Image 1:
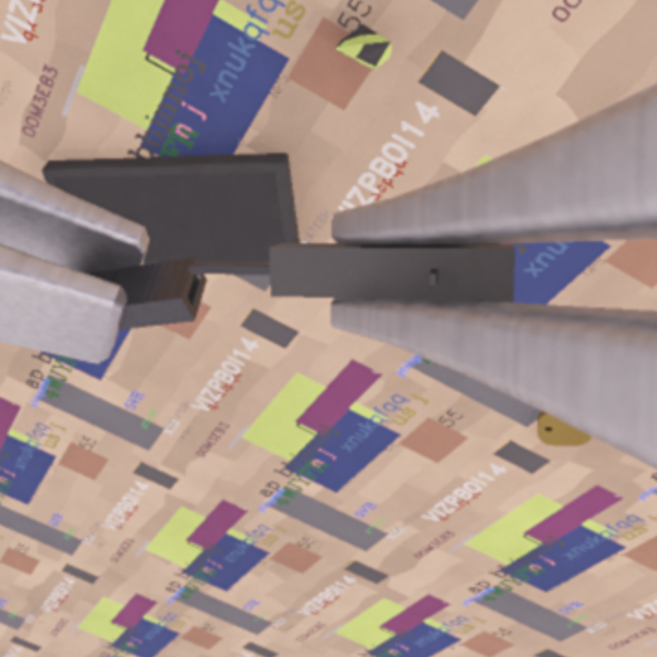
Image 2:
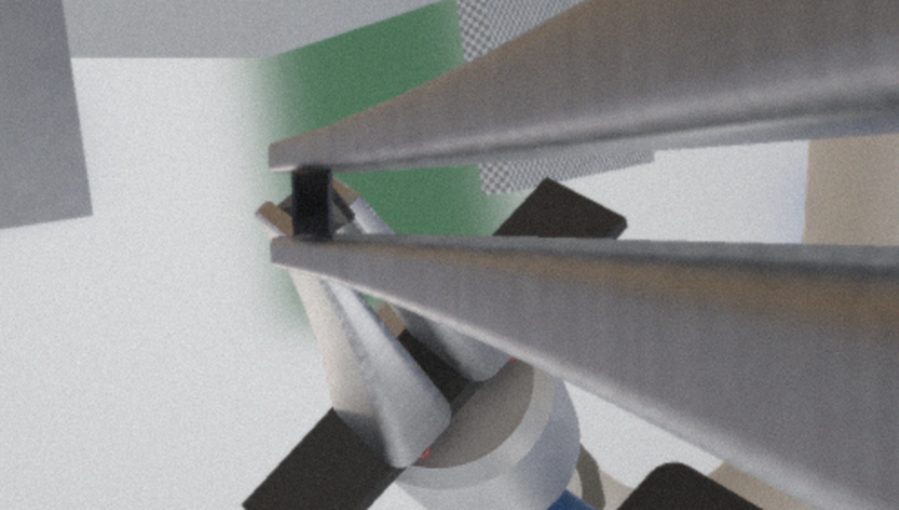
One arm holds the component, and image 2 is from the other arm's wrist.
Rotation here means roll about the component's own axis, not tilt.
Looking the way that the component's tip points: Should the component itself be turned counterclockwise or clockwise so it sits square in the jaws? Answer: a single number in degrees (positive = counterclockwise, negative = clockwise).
-7
